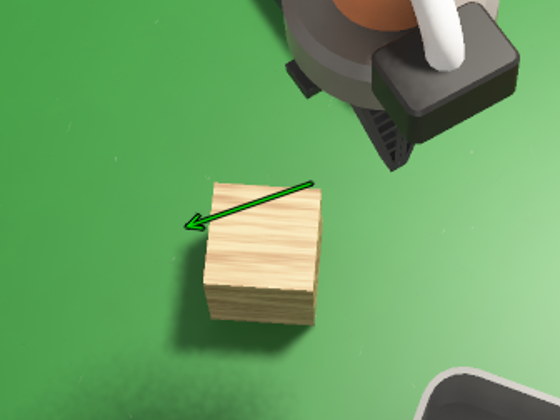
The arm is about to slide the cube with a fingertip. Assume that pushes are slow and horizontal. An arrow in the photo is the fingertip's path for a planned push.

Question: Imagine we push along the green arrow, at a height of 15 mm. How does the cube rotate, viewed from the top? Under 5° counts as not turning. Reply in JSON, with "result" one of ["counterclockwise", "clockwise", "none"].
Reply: {"result": "counterclockwise"}

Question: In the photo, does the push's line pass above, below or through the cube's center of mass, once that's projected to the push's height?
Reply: Above it

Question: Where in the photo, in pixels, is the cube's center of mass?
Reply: [265, 255]

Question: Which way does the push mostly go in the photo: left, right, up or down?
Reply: left

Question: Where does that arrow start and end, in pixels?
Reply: From [311, 183] to [187, 226]
